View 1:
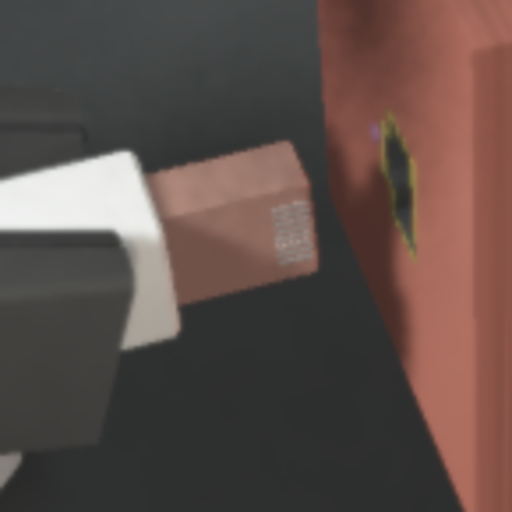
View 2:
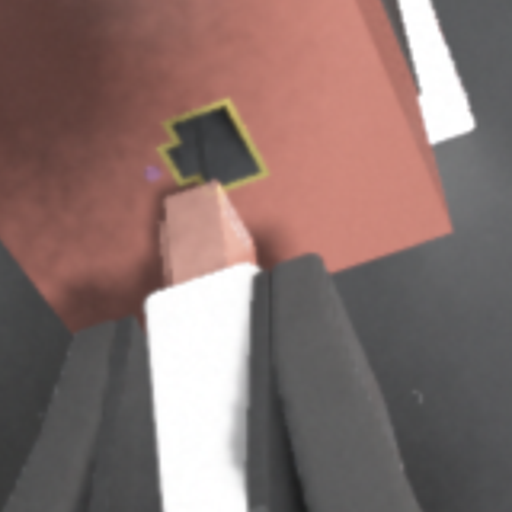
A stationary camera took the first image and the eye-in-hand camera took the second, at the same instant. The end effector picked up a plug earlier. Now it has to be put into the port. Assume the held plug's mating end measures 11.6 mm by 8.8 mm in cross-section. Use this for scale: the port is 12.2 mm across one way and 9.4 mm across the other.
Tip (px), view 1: (305, 205)
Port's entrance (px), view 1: (402, 187)
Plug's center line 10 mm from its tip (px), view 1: (207, 230)
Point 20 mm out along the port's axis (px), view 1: (203, 233)
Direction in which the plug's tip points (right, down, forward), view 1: [0.96, -0.25, 0.14]
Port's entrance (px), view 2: (217, 149)
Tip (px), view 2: (209, 219)
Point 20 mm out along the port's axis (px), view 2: (231, 268)
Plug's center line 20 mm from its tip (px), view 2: (225, 348)
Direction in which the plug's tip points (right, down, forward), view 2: [-0.12, -0.79, 0.60]
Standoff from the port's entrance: 0.0092 m
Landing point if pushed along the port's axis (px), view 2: (203, 166)
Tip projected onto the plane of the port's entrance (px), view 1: (395, 185)
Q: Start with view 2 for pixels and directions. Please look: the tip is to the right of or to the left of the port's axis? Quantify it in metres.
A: Left, 0.0019 m
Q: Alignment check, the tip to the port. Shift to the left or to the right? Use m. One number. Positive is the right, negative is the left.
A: 0.0019
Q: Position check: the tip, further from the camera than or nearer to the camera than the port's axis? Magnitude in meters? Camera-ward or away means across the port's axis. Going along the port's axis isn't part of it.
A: Further, 0.0026 m
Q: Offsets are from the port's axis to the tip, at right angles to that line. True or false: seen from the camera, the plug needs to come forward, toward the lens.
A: True
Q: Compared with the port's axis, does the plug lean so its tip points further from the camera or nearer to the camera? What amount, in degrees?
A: Nearer, 1.5°
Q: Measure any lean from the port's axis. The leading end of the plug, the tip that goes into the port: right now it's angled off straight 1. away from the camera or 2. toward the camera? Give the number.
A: 2
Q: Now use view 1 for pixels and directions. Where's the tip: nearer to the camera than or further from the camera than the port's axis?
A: Further
